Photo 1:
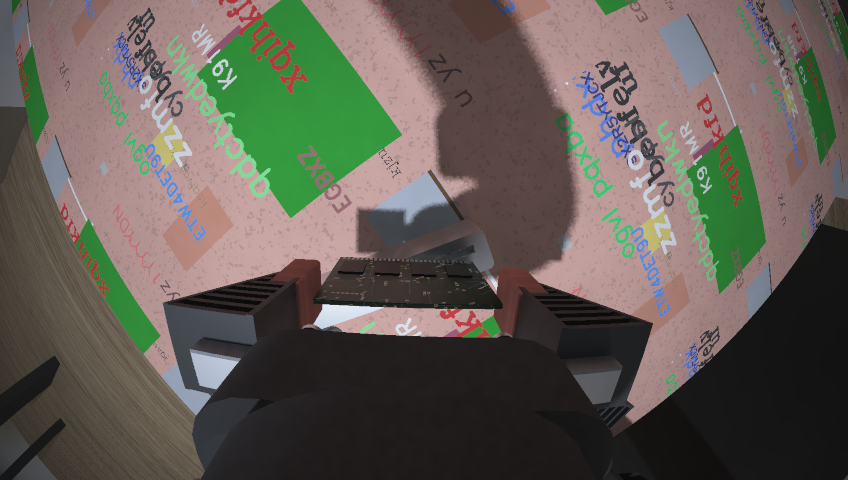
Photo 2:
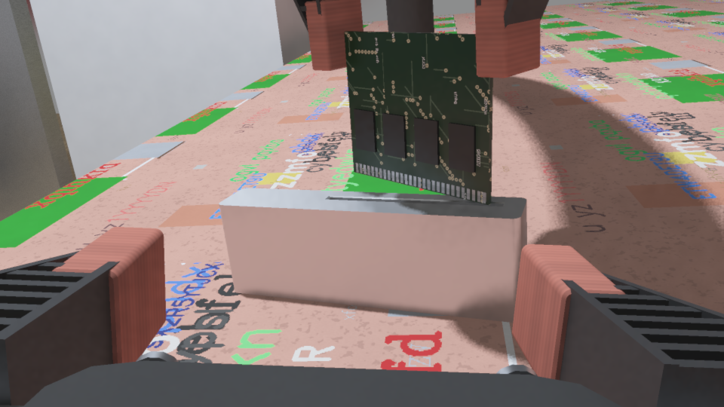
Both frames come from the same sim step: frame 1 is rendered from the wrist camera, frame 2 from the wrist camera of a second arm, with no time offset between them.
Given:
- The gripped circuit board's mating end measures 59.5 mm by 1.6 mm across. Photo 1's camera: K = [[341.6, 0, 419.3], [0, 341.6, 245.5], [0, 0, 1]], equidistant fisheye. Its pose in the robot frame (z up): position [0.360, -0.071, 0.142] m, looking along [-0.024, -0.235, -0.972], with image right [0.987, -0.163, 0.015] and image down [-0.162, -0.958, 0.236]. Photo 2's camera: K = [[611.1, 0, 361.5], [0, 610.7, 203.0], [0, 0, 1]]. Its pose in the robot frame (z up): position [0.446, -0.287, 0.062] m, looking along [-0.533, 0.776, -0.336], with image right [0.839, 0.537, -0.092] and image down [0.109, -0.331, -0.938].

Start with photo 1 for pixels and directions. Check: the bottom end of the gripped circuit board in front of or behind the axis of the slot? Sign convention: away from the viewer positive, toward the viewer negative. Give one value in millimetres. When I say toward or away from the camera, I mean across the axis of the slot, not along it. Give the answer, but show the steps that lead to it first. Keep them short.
Photo 1: leading end at [406, 260], slot at [411, 271]
Photo 2: leading end at [416, 186], slot at [410, 200]
Let g be the gap along the axis, d the offset away from photo 1's camera, and s the offset to the right in photo 1
s ≈ -2.6 mm
In photo 1 it looks -5.0 mm out along the axis: 0.31 g + 0.95 d + 0.03 s = -5.0
In photo 2 it looks 4.7 mm out along the axis: 0.94 g - 0.25 d - 0.23 s = 4.7
Solving: g = 2.7 mm, d = -6.1 mm
So: -6.1
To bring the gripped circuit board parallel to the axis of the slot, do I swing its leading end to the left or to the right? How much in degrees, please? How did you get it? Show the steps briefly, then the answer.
Leading end at [406, 260]
50 mm back along its center line: [408, 304]
If it were straight, that would be at [403, 305]
The difference has a component of 5.4 px to the right
At about 3.24 px/mm, that's 5.4 / 3.24 = 1.7 mm
Its tail end leans asin(1.7 / 50) = 2° that way, so its leading end points to the left
So: 2° right
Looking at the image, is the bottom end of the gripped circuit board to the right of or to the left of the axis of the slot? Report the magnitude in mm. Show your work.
Leading end at [406, 260], slot at [411, 271]
Gap along the axis ≈ 2.7 mm
Pushed straight in, it lands at [406, 259]
Its miss has a component of 5.6 px to the left
Scale that way ≈ 2.18 px/mm
Offset = 5.6 / 2.18 = 2.6 mm
So: 2.6 mm left
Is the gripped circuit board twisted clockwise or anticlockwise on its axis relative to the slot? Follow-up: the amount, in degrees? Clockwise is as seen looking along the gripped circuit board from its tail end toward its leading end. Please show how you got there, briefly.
Across its leading end, its midline runs from [343, 258] to [469, 262]
Matched to the slot, that would run from [348, 283] to [466, 237]
So it's rolled about 24° clockwise
So: 24° clockwise
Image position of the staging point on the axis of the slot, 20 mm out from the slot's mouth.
[411, 287]
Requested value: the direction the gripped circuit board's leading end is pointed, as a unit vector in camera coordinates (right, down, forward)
[-0.05, -0.23, 0.97]
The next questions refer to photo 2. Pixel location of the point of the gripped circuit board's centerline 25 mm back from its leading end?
[413, 115]
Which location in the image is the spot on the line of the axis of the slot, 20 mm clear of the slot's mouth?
[406, 142]
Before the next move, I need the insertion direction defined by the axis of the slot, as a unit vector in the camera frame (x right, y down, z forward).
[0.09, 0.94, 0.34]
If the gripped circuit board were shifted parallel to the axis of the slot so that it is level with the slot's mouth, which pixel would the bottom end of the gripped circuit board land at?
[416, 194]
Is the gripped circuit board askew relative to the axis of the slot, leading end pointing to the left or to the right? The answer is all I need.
Left
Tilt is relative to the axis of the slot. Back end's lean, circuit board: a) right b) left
a
